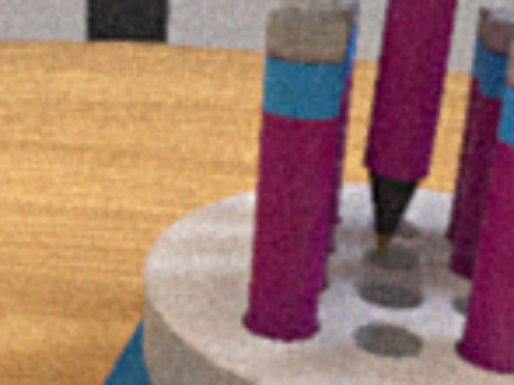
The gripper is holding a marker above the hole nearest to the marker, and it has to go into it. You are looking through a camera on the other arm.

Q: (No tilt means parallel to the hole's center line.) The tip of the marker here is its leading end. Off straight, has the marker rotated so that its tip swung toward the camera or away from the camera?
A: Toward the camera

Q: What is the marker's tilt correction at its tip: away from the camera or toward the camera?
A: The tip needs 5° away from the camera.

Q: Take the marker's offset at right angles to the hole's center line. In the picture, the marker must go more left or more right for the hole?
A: More right

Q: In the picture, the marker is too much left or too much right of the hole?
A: Too much left

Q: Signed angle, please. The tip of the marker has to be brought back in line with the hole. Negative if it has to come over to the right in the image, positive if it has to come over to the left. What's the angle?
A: -2°
